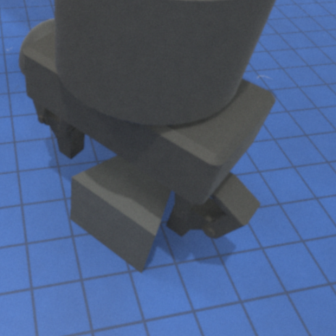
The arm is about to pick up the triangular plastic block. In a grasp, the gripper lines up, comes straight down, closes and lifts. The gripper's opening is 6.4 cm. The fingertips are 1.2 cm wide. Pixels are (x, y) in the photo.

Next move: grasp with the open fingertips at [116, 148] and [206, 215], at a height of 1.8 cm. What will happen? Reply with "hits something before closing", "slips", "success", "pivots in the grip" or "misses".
success
